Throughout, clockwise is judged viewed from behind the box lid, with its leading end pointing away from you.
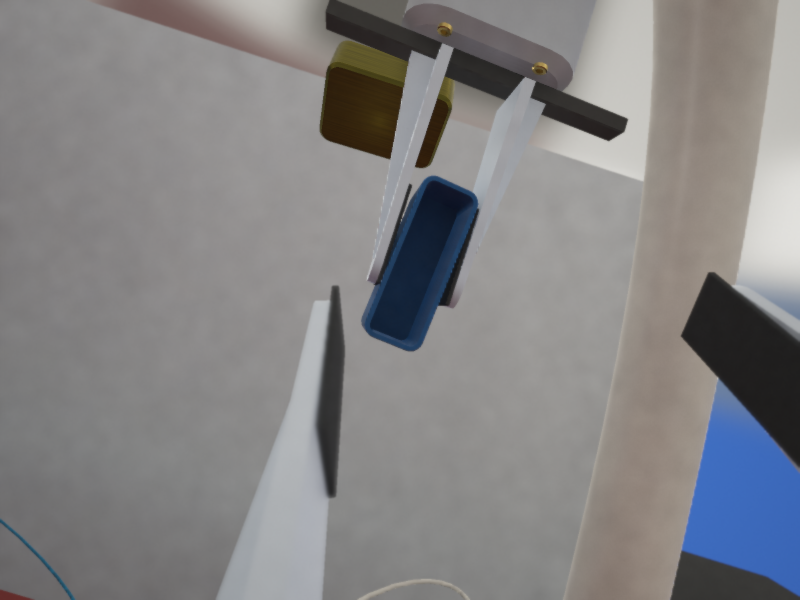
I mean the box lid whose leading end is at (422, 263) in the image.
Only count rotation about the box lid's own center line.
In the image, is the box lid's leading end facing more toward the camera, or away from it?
toward

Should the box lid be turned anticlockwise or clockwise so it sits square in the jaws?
clockwise

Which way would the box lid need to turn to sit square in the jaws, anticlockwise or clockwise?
clockwise
